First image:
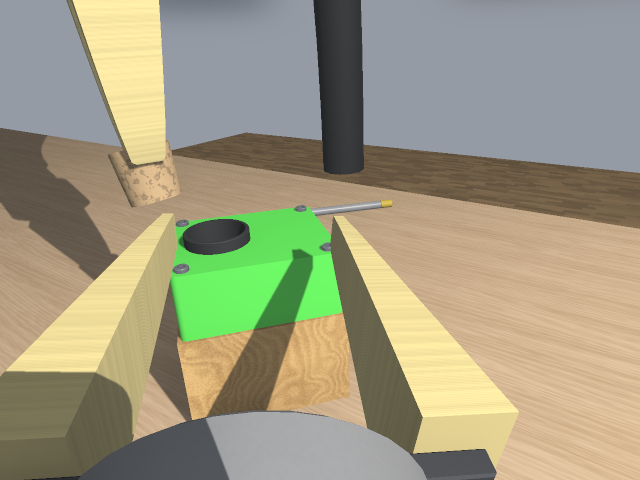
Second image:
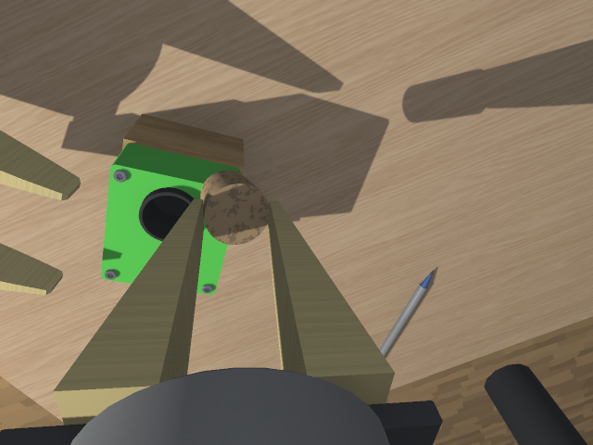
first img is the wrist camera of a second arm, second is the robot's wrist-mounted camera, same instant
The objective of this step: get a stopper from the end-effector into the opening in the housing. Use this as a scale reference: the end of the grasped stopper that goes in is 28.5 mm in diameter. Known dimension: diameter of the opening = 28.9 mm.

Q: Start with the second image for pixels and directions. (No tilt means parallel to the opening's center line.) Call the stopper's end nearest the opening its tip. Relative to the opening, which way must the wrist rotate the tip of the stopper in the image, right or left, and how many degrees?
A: Right, 11 degrees

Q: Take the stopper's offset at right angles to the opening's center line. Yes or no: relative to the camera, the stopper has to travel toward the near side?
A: No

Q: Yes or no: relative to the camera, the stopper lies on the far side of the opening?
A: No

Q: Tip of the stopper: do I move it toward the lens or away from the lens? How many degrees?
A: Toward the lens, 9°

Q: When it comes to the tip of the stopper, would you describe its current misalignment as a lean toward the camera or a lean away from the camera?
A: Away

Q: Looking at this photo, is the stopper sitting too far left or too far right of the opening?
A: It's sitting too far right.
